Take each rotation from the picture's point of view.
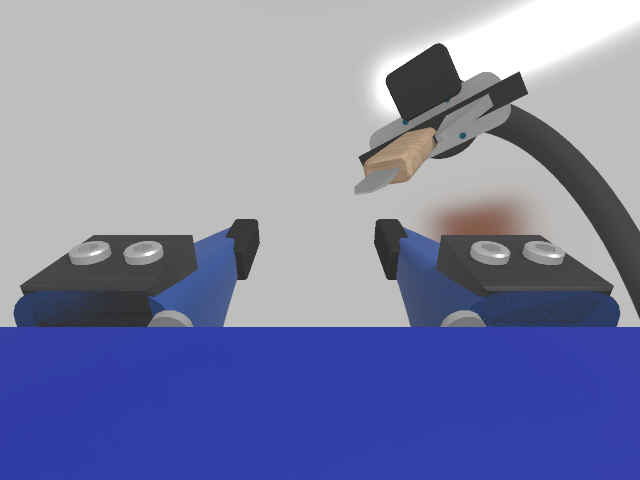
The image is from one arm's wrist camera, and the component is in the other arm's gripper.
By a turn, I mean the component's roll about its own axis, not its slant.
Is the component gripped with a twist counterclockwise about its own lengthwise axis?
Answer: No
